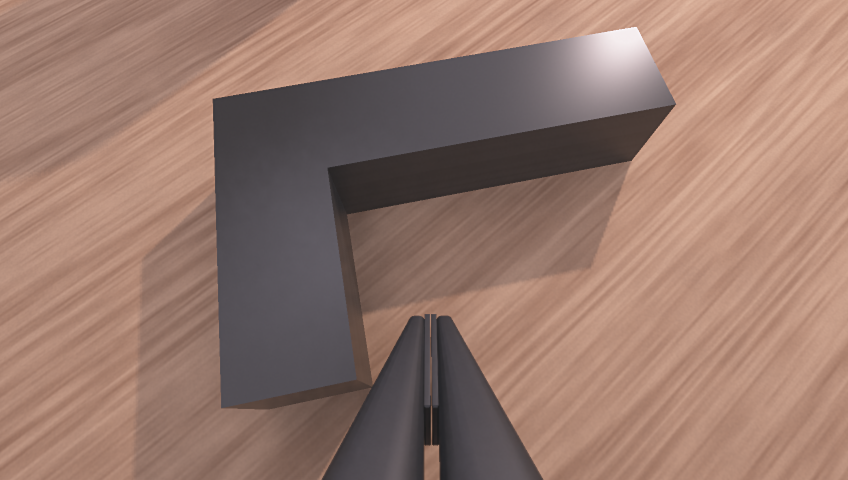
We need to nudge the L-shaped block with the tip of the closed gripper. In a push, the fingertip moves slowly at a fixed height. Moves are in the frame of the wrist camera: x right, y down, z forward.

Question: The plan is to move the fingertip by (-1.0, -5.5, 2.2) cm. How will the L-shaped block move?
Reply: It slides along with almost no turn.
